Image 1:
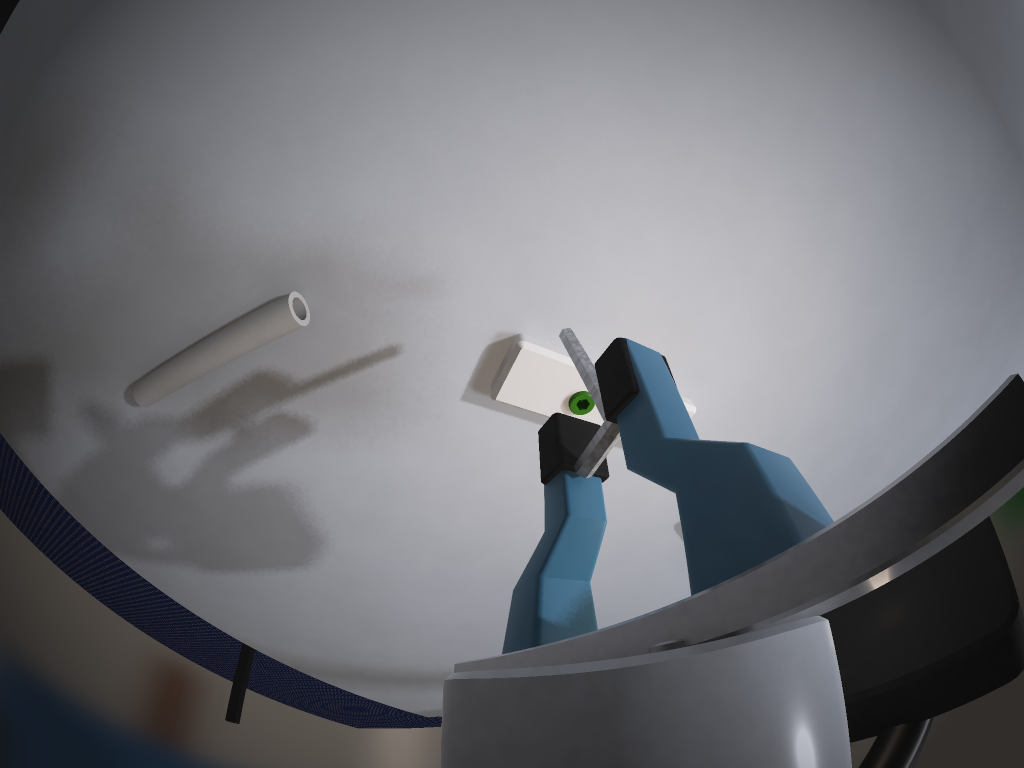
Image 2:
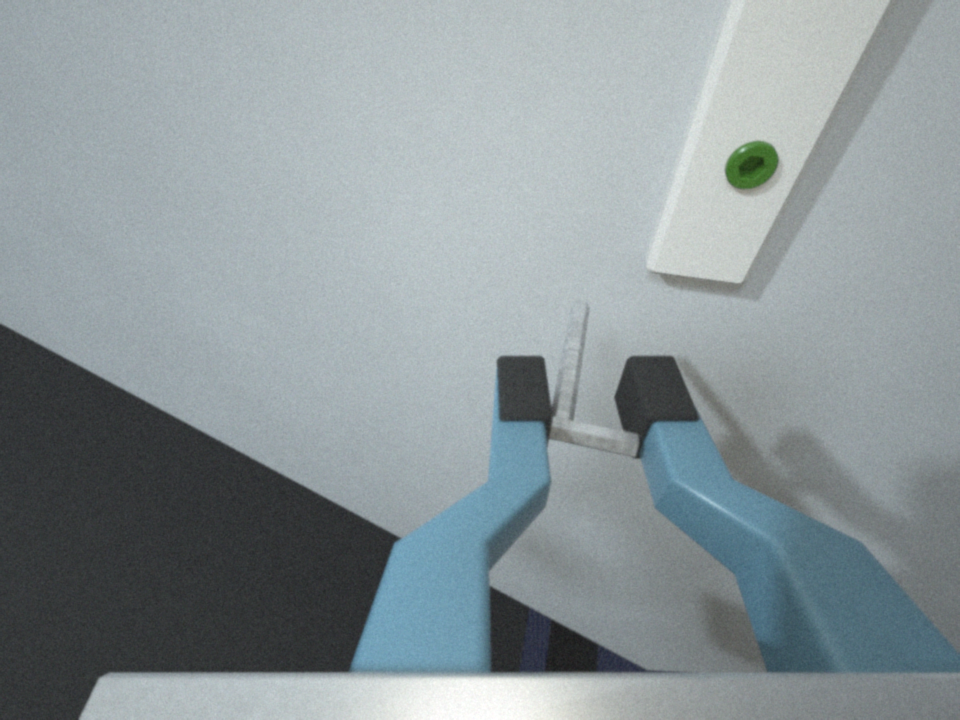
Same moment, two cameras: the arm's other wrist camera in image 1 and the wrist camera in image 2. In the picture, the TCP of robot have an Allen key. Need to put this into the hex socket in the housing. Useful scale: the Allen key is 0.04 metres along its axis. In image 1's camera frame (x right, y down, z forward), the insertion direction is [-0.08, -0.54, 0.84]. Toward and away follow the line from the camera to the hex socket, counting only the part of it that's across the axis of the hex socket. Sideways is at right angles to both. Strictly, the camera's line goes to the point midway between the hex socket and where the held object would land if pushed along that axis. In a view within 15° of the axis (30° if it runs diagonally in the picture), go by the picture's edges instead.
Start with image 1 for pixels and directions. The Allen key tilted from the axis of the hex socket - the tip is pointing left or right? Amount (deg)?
Left, 3 degrees

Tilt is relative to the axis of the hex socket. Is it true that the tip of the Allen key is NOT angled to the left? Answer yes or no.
no

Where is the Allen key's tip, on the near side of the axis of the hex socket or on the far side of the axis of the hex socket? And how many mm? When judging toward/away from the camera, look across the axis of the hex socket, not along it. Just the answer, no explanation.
Near side, 40.7 mm

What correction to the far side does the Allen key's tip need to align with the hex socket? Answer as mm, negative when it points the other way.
40.7

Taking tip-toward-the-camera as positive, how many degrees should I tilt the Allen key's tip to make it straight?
-2 degrees

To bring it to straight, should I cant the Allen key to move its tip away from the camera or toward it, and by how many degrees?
Tip away from the camera, 2°
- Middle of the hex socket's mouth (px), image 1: [582, 405]
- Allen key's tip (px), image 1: [566, 334]
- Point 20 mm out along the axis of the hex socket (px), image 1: [596, 441]
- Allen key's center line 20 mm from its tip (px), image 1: [589, 373]
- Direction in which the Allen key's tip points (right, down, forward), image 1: [-0.14, -0.54, 0.83]
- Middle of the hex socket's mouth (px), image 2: [751, 168]
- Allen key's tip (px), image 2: [580, 306]
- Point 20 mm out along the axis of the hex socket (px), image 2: [769, 214]
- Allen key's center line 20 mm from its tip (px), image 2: [571, 362]
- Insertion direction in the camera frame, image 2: [0.24, -0.71, 0.66]
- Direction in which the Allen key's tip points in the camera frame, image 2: [0.26, -0.67, 0.70]
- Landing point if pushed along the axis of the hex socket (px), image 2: [587, 259]
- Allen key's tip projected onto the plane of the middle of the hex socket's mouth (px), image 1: [553, 306]

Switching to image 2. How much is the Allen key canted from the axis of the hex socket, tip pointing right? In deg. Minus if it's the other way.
0
